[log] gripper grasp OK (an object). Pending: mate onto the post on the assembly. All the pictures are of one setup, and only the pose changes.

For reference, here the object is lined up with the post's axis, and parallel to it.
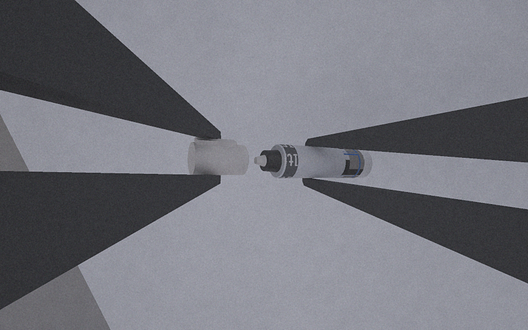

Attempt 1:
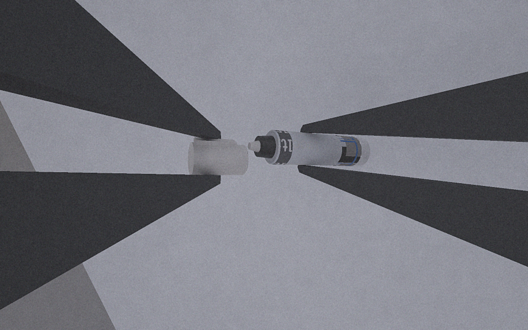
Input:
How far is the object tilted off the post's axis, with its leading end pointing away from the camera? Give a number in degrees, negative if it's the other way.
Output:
-1.6

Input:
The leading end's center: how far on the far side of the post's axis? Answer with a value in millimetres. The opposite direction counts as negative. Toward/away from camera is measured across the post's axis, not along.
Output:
-1.4

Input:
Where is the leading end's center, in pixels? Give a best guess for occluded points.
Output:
(243, 159)

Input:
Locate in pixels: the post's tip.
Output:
(249, 145)

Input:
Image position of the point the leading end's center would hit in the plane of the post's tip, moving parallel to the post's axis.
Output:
(249, 160)

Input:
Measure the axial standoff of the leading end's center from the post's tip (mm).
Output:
4.2

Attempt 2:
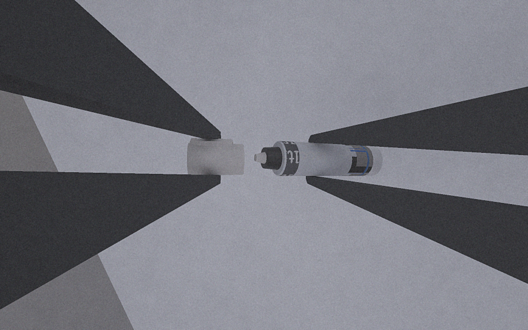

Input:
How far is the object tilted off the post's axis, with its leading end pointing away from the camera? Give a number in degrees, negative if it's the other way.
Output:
-13.1

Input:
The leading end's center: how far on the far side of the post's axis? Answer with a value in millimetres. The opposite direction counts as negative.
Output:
-2.4

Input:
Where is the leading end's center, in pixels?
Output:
(243, 159)

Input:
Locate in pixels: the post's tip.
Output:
(255, 157)

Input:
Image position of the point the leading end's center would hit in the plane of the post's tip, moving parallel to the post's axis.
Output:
(256, 159)

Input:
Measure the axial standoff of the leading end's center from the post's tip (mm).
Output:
8.2

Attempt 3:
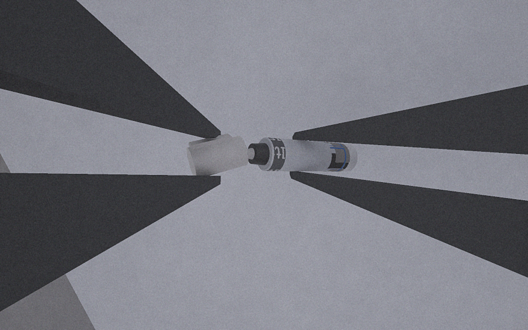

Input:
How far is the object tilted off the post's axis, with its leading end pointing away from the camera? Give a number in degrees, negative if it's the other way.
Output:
-6.7

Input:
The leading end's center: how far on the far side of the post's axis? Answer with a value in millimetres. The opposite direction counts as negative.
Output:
-5.4

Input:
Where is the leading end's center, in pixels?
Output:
(242, 150)

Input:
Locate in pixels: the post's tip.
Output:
(243, 153)

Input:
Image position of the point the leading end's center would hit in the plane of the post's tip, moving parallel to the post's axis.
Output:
(247, 150)

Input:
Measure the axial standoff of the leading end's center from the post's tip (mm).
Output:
3.5

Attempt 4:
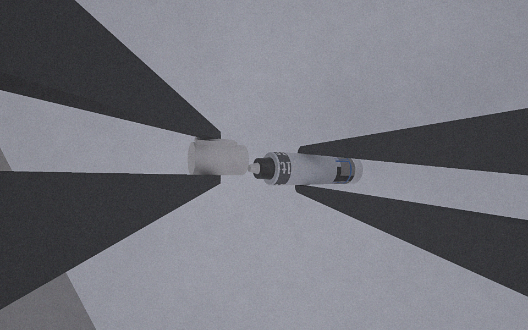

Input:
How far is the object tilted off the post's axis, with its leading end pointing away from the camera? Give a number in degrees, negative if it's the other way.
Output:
-2.1

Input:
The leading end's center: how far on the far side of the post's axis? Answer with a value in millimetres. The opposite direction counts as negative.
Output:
-2.8

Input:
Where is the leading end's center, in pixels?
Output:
(242, 160)

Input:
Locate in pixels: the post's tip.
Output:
(249, 168)

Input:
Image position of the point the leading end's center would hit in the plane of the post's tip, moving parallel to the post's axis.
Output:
(251, 160)

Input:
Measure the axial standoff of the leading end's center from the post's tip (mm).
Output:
5.6

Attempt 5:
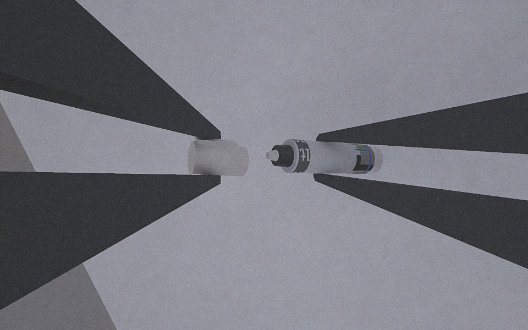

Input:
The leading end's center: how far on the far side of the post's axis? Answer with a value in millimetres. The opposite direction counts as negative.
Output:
3.9

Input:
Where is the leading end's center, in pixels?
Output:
(242, 161)

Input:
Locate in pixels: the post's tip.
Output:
(267, 155)

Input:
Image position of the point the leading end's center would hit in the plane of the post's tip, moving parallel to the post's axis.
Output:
(264, 161)

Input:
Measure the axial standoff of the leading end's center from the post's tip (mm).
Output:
13.9

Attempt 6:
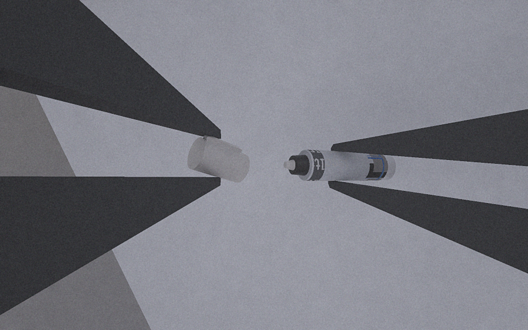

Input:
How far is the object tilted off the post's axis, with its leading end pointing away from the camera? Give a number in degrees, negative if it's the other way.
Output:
15.8

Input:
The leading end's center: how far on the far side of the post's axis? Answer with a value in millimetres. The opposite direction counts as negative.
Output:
-3.5

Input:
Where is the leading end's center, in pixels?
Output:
(240, 168)

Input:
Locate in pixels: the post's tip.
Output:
(285, 164)

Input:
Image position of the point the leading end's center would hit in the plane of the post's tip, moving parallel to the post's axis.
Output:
(287, 168)

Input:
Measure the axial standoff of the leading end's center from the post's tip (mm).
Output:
31.2

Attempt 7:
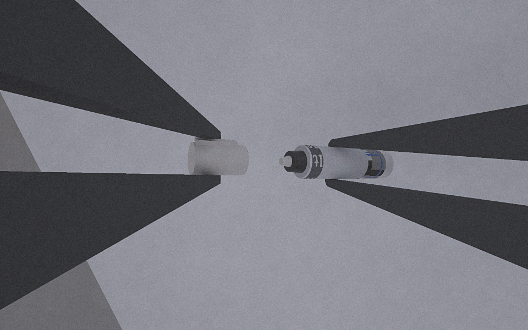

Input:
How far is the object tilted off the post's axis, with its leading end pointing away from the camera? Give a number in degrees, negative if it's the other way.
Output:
-0.5

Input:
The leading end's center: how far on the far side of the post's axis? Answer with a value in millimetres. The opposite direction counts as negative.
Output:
6.9

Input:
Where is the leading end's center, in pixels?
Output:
(242, 160)

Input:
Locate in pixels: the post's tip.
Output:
(280, 161)

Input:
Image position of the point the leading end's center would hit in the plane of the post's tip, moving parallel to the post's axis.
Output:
(274, 161)

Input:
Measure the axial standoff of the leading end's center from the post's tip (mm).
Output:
21.3
